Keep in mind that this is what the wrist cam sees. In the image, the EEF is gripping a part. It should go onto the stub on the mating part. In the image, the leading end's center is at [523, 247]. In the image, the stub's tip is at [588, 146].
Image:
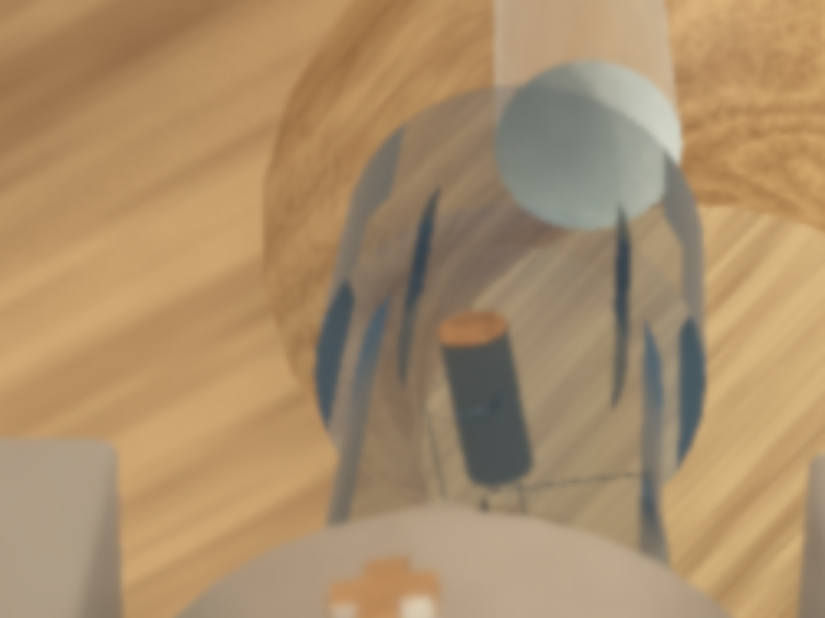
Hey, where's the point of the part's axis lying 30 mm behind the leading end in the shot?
[494, 523]
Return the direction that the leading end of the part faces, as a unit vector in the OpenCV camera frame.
[0.04, -0.39, 0.92]
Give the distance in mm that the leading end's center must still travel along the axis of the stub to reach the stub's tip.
12.5 mm
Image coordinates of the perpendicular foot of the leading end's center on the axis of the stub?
[593, 238]
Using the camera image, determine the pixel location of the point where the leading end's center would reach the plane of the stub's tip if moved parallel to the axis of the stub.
[522, 154]
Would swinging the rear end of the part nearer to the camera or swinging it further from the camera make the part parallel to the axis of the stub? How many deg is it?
0°
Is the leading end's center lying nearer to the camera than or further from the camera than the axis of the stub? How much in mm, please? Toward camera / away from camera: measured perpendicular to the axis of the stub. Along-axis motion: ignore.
further, 0.4 mm
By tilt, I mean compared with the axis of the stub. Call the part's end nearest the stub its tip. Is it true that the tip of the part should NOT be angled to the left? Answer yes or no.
no
